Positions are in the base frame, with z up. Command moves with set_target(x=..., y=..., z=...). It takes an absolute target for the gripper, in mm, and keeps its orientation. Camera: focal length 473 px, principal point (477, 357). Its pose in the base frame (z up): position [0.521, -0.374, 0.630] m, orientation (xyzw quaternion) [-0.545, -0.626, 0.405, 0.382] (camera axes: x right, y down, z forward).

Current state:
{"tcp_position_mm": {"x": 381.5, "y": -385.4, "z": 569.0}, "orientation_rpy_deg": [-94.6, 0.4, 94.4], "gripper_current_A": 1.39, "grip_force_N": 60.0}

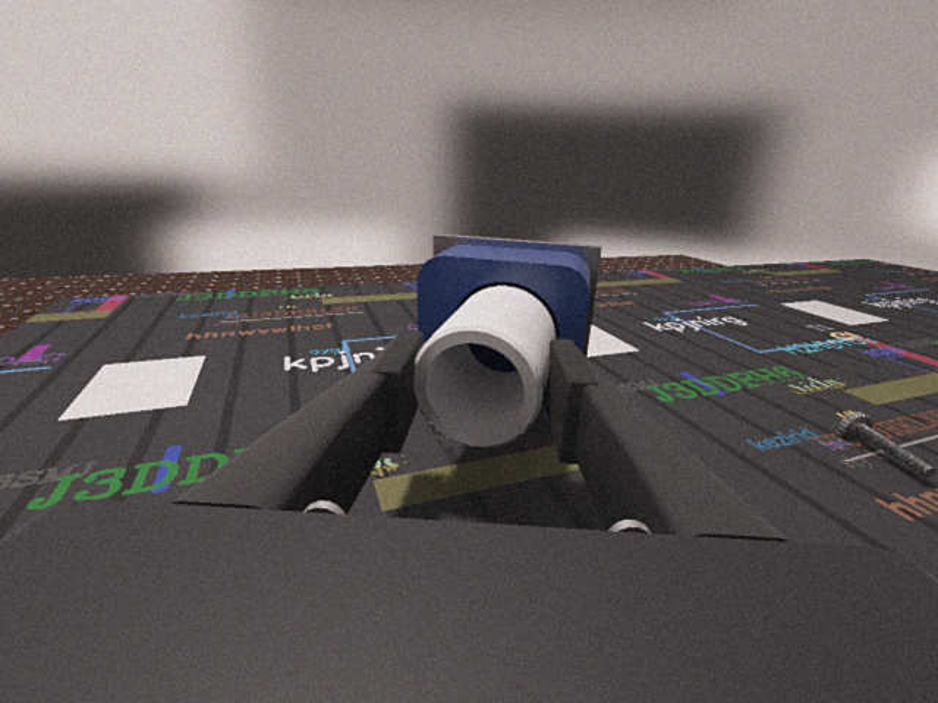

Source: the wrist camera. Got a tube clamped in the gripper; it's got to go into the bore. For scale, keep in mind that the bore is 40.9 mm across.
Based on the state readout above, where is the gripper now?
{"x": 381.5, "y": -385.4, "z": 569.0}
